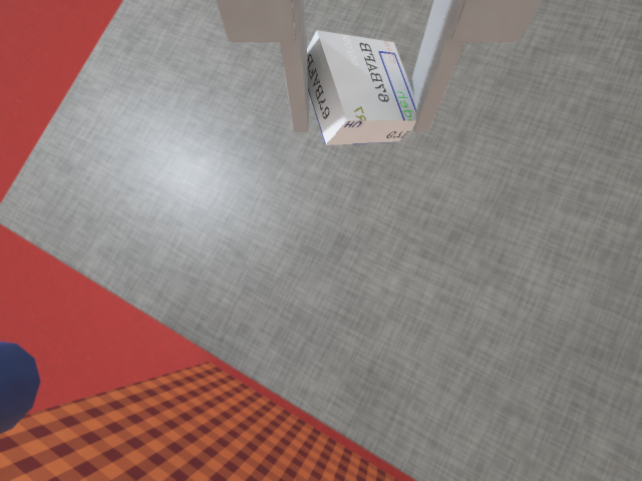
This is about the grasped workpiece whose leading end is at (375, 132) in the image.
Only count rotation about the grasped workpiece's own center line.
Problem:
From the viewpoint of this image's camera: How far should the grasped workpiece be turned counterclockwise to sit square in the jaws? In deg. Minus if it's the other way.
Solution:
28

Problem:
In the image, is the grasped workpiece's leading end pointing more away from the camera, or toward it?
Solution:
Toward
